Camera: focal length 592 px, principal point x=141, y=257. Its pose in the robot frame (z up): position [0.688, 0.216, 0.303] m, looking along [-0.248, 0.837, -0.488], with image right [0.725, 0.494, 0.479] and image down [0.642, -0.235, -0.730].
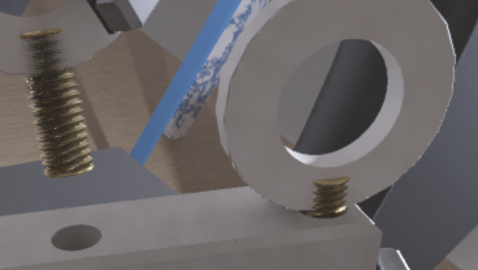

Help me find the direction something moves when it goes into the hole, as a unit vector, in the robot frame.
[0.45, 0.29, -0.84]
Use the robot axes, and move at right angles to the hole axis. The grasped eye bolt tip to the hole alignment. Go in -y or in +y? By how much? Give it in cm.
-y, 0.37 cm
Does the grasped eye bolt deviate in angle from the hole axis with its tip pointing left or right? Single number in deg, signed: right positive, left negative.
+3
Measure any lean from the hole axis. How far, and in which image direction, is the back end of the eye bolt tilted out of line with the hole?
3° to the left
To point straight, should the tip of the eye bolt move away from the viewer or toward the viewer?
away
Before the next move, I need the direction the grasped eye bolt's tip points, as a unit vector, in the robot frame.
[0.62, 0.16, -0.77]
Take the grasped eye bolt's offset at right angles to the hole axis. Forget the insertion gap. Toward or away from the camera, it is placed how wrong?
Too far away from the camera
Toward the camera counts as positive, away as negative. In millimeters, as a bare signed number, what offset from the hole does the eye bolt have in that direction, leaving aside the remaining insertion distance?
-4.6
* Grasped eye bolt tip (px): x=69, y=171
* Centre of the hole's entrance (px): x=76, y=237
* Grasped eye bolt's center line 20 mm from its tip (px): x=47, y=65
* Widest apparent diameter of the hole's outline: 51 px
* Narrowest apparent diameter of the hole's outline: 26 px
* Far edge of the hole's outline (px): x=74, y=225
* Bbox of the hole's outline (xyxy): [51, 224, 101, 250]
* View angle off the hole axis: 60°
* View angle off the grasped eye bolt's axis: 79°
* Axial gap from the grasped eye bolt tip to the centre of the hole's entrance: 1.23 cm
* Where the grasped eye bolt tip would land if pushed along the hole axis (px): x=77, y=225
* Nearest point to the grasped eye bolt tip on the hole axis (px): x=68, y=181
